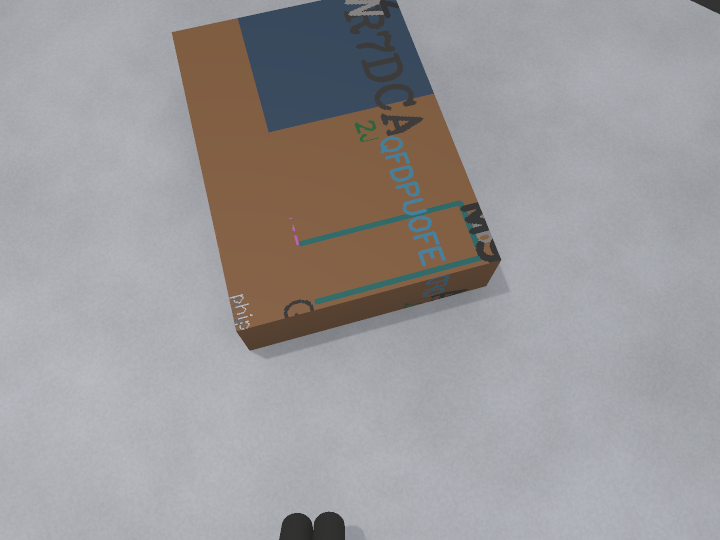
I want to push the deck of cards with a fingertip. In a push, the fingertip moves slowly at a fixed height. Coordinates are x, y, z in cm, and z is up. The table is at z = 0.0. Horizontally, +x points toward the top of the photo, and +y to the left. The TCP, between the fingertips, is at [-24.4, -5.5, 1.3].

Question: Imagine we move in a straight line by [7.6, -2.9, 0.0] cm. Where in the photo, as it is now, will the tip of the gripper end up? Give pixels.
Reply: [428, 222]

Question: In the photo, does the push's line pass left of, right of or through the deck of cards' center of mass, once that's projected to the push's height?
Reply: Right of it

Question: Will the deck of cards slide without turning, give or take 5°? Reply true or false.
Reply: false
